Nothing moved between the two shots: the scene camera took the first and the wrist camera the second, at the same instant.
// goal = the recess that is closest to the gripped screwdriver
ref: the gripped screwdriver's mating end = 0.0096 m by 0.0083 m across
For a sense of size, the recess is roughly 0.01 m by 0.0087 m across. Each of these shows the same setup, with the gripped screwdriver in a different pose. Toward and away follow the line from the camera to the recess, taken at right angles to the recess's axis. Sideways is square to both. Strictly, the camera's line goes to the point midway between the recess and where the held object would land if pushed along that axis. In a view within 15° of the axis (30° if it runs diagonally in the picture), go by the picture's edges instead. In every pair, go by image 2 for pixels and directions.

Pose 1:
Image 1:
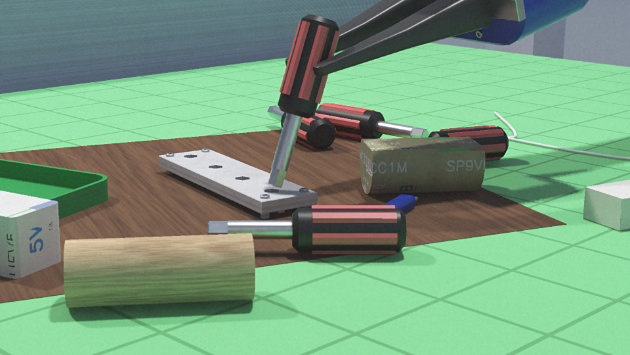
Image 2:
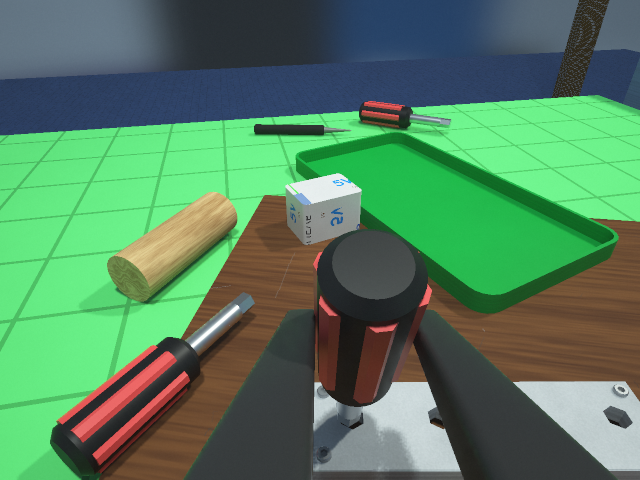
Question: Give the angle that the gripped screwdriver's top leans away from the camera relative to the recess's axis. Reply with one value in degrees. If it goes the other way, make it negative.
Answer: -19

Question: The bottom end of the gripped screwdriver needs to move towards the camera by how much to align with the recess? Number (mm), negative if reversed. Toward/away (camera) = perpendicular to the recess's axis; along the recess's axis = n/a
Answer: -0.9

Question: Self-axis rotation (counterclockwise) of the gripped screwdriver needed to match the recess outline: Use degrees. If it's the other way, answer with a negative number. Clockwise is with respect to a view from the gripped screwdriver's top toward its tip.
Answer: 0

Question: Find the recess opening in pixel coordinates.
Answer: (351, 417)

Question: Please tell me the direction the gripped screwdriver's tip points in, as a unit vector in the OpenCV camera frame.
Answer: [0.00, 0.61, 0.79]

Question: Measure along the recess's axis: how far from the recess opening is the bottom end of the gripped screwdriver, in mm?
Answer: 3.2 mm

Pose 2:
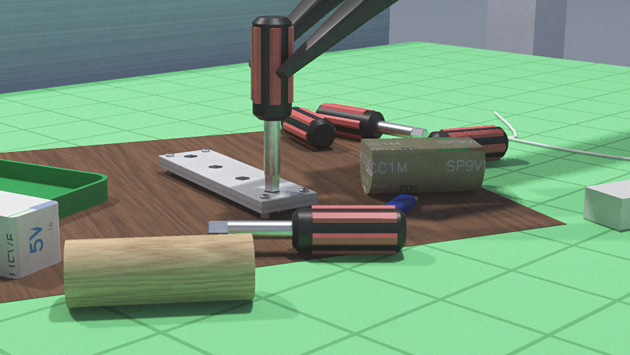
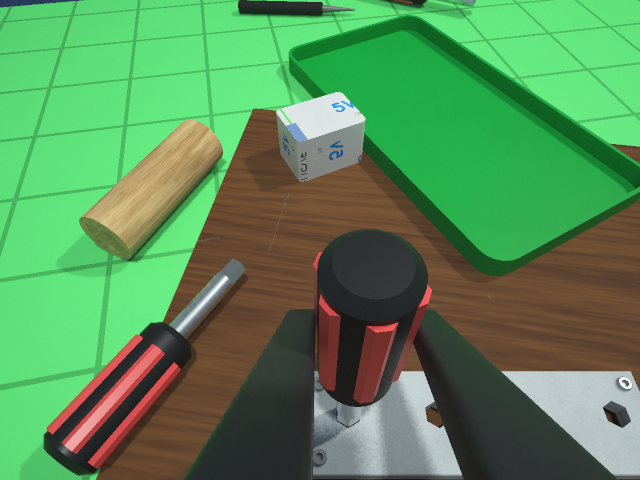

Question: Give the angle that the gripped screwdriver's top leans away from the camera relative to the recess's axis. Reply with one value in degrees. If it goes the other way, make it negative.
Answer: 0

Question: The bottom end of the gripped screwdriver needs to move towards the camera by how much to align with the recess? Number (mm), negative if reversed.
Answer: 0.0

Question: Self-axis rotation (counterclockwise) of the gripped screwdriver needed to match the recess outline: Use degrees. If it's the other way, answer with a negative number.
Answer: 0

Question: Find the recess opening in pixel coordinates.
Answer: (347, 414)

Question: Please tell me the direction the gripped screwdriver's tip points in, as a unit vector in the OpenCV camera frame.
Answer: [0.00, 0.61, 0.79]

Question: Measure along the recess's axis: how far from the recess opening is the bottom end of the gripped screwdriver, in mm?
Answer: 0.2 mm

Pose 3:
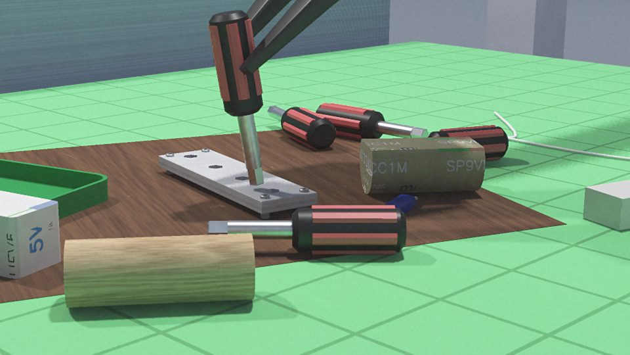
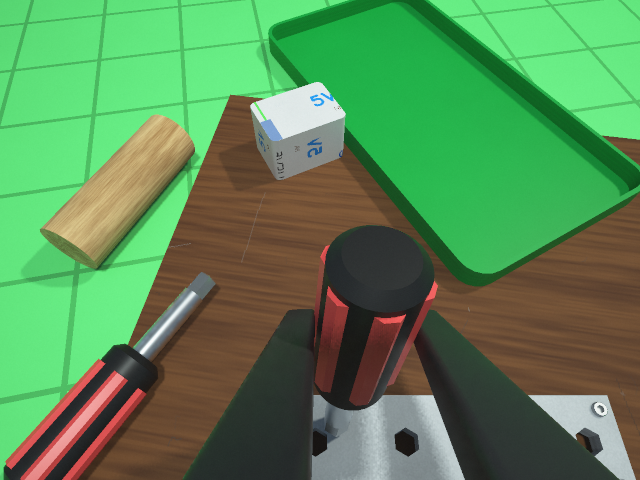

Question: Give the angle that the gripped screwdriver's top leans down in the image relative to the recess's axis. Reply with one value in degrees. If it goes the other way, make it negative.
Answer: -9

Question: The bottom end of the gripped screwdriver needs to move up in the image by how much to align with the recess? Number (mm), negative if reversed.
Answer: -5.6

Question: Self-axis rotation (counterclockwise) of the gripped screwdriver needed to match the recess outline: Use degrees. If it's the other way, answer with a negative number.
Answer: 0

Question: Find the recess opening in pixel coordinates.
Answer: (315, 441)

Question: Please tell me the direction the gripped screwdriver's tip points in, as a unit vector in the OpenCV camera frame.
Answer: [-0.07, 0.66, 0.75]

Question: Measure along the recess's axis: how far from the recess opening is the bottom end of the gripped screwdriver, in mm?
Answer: 3.4 mm

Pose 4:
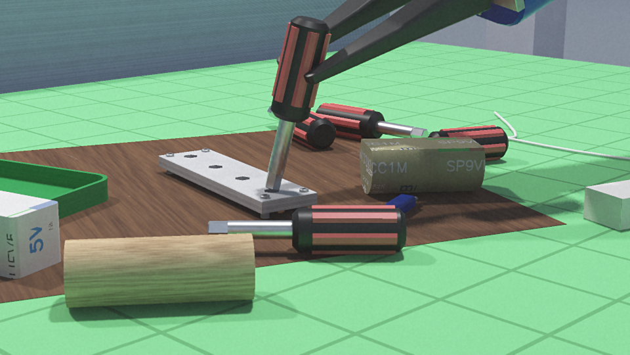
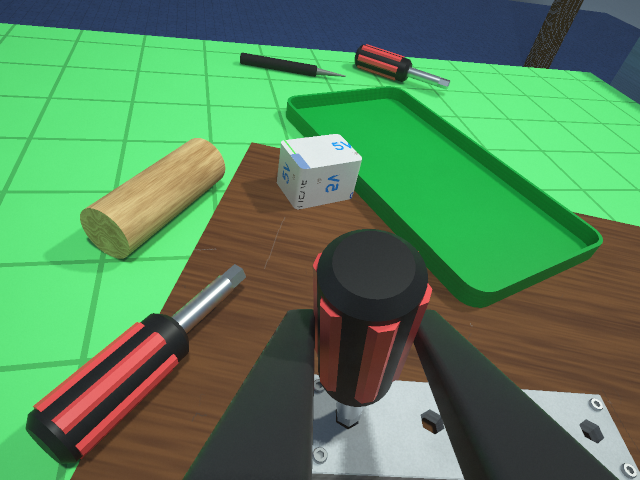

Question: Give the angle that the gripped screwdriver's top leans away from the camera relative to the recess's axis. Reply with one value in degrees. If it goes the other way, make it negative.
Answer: -12

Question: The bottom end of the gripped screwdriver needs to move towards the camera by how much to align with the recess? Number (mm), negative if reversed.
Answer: 0.0

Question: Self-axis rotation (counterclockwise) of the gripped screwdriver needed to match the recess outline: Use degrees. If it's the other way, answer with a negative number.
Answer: -2

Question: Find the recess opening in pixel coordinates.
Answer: (347, 416)

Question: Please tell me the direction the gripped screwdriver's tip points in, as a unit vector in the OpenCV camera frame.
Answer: [0.00, 0.61, 0.79]

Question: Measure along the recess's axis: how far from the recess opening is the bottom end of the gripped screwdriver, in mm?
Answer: 1.9 mm

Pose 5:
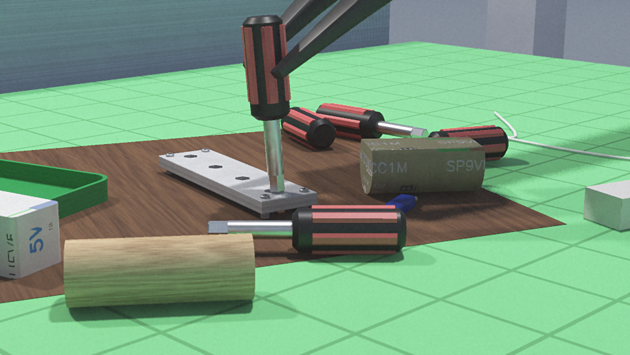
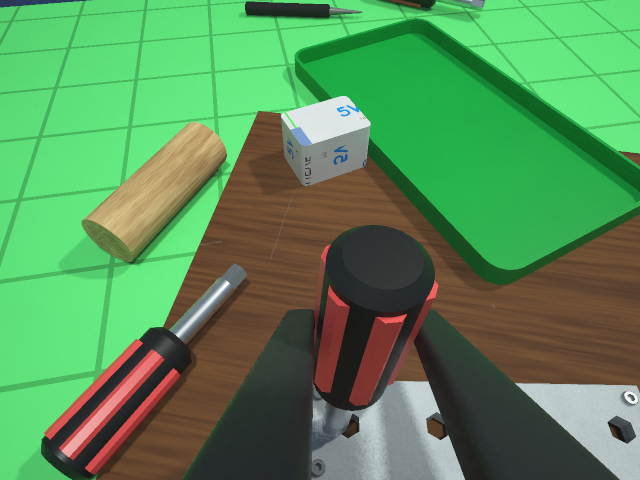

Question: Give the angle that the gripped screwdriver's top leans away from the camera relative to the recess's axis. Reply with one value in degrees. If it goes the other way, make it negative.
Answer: 4

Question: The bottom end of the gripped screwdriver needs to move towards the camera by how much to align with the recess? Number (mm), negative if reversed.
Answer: -1.3

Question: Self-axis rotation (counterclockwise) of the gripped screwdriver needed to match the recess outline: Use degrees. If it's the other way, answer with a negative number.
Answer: -2

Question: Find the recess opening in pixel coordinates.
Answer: (347, 424)

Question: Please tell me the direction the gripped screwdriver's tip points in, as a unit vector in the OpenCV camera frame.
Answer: [-0.07, 0.66, 0.75]

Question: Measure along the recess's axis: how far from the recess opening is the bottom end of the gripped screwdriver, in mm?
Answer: 1.0 mm
